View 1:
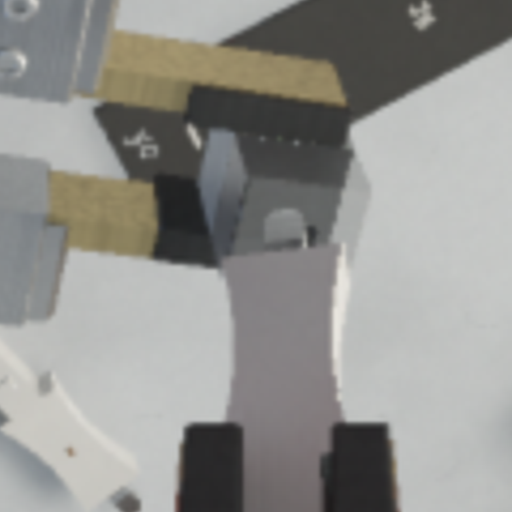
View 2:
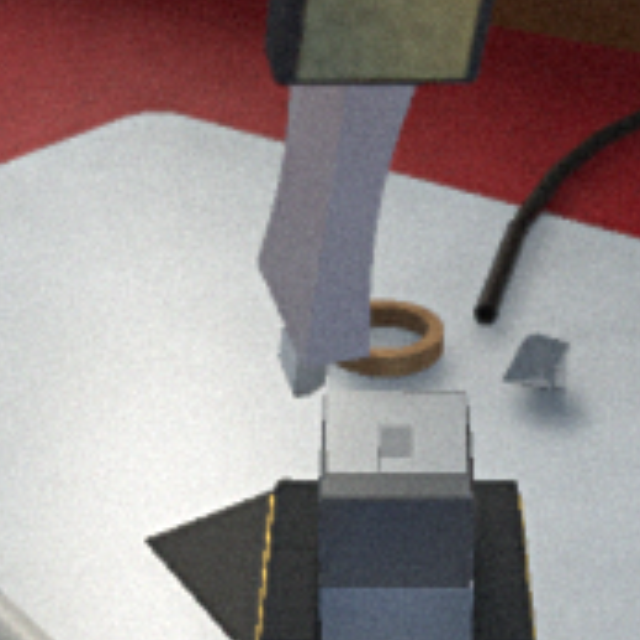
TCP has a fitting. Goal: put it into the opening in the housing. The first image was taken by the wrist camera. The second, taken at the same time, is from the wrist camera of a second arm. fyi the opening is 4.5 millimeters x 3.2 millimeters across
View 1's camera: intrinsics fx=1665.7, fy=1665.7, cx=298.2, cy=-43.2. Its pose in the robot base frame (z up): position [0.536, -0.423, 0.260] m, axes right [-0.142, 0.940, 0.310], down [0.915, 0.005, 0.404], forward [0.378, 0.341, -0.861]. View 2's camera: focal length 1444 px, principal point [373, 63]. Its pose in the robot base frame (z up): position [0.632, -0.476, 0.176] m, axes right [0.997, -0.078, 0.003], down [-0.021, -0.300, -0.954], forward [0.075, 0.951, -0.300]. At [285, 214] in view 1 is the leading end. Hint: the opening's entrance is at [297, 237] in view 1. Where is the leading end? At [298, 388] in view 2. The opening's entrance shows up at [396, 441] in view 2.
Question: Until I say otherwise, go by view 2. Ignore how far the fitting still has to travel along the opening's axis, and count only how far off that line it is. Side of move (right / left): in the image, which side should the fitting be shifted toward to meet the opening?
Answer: Right
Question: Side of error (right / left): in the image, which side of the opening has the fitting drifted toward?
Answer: Left
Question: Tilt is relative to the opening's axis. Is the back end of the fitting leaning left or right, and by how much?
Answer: Right, 8.1°
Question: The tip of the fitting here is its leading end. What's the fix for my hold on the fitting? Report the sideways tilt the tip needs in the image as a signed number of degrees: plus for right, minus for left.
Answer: 8.1°
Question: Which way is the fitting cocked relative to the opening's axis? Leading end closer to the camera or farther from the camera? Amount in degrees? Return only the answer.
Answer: 8.0° farther
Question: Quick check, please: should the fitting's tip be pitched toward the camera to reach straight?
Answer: Yes
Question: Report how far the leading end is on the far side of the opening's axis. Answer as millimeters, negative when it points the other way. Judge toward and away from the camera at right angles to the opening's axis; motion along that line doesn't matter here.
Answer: -5.0
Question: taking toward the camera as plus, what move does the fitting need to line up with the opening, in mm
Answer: -5.0 mm
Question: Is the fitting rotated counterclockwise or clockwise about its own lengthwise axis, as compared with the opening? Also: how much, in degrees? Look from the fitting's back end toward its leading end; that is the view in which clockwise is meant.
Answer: Unclear from this view: probably between 18.0° counterclockwise and 48.0° counterclockwise. A closer look or another angle would help.
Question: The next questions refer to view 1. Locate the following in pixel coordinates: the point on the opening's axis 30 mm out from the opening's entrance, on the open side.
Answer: [346, 388]
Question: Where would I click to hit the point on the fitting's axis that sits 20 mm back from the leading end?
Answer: [286, 335]
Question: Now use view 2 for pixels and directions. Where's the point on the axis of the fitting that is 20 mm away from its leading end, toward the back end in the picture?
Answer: [324, 218]
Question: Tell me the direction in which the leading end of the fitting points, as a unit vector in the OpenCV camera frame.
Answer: [-0.14, 0.82, 0.55]
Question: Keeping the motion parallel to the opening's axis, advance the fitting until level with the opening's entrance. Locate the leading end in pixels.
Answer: [301, 479]
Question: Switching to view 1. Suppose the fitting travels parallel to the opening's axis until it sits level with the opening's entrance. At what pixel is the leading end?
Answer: [270, 168]
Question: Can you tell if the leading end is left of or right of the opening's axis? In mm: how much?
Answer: 0.5 mm left
